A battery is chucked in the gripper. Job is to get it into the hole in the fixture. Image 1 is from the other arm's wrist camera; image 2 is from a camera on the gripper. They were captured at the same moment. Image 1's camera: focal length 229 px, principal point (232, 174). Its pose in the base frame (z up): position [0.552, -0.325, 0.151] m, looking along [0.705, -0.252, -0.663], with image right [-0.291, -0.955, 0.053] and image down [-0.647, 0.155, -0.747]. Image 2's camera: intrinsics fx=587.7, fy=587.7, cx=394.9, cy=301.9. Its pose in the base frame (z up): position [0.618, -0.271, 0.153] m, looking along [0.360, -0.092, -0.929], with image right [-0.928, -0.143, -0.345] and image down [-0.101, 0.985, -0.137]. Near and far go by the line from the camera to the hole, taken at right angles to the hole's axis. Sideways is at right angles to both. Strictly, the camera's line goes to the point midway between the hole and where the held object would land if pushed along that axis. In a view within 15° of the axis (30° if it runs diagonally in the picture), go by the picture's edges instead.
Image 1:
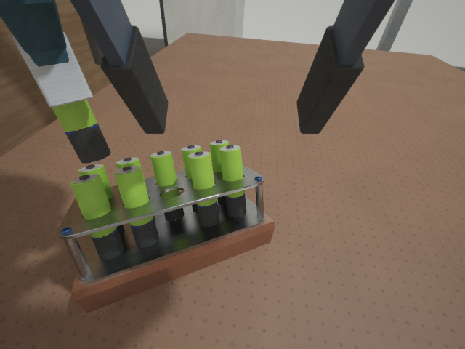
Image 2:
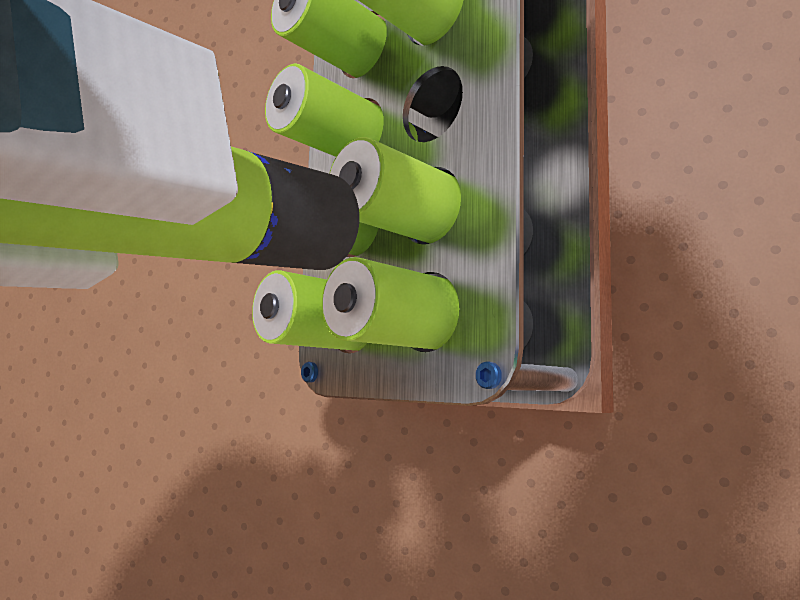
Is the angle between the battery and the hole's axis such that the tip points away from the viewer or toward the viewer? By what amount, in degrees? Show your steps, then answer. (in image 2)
Tip at (325, 222)
10 mm back along its center line: (273, 213)
If it were straight, that would be at (269, 206)
The difference has a component of 5.7 px toward the viewer
At about 4.33 px/mm, that's 5.7 / 4.33 = 1.3 mm
Its tail end leans asin(1.3 / 10) = 7° that way, so its tip points away from the viewer
So: 7° away
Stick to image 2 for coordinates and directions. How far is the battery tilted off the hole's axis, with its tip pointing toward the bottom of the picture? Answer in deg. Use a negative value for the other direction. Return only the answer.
-3
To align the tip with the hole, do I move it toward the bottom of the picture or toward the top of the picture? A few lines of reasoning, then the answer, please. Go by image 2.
Tip at (325, 222), hole at (431, 104)
Gap along the axis ≈ 32.3 mm
Pushed straight in, it lands at (454, 259)
Its miss has a component of 132.6 px toward the bottom of the picture
Scale that way ≈ 5.2 px/mm
Offset = 132.6 / 5.2 = 25.5 mm
So: up
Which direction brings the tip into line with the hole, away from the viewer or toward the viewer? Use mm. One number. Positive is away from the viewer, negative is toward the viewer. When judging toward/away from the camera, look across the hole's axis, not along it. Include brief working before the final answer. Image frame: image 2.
Image 2: tip at (325, 222), hole at (431, 104)
Image 1: tip at (96, 157), hole at (171, 192)
Let g be the gap along the axis, d the offset away from image 2's camera, and s the offset downward in image 2
s ≈ 25.5 mm
In image 2 it looks 5.6 mm out along the axis: 0.72 g + 0.68 d - 0.1 s = 5.6
In image 1 it looks 26.1 mm out along the axis: 0.92 g + 0.35 d + 0.17 s = 26.1
Solving: g = 32.0 mm, d = -21.9 mm
So: 21.9
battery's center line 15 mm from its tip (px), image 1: (82, 129)
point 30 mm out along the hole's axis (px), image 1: (161, 146)
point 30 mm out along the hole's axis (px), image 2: (318, 38)
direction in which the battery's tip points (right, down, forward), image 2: [0.60, 0.02, 0.80]
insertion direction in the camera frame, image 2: [0.67, 0.12, 0.73]
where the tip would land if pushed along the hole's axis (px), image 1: (114, 212)
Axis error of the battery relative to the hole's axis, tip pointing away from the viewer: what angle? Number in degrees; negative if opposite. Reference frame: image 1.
5
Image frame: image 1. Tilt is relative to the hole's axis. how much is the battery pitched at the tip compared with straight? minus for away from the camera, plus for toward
-5°
